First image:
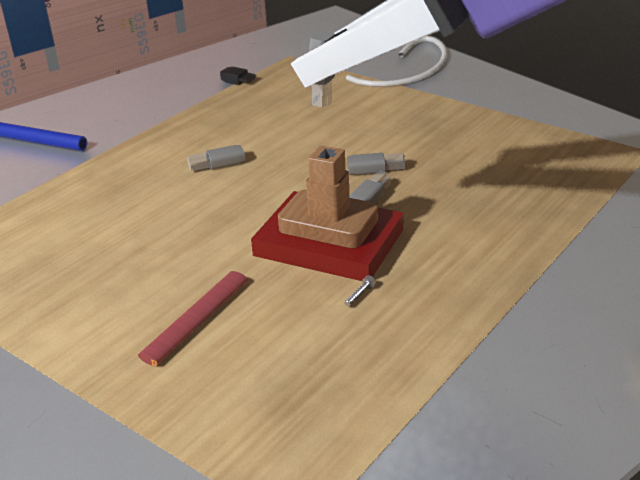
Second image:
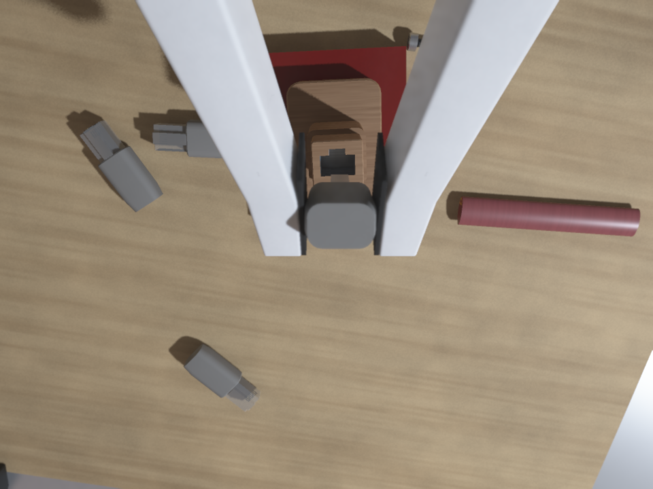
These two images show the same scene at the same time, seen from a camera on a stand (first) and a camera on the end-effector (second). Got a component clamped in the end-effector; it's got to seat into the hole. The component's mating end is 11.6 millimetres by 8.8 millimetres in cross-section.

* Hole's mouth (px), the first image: (326, 153)
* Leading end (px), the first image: (321, 102)
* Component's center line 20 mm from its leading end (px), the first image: (322, 71)
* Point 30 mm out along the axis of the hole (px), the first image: (324, 108)
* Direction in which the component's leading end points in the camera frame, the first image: [-0.02, 0.82, 0.57]
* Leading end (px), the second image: (339, 193)
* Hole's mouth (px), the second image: (337, 165)
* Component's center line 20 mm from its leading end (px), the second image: (339, 206)
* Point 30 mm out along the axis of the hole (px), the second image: (338, 184)
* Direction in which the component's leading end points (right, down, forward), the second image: [0.01, -0.27, 0.96]
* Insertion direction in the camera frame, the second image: [0.00, -0.33, 0.94]
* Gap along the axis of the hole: 33.6 mm
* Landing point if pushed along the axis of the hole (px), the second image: (337, 170)
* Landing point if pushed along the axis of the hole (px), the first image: (323, 153)
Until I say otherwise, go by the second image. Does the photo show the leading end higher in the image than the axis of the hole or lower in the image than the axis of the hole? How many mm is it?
1.9 mm lower
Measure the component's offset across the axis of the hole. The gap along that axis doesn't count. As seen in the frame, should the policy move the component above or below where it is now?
Above
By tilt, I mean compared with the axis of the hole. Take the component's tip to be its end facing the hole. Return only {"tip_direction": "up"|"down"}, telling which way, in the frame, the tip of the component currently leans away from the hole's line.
{"tip_direction": "down"}
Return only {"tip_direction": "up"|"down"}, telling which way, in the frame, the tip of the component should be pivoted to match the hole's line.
{"tip_direction": "up"}
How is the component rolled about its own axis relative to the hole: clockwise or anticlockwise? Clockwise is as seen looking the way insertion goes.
Clockwise
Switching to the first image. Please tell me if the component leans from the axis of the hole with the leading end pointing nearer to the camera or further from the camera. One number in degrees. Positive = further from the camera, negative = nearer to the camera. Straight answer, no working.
1
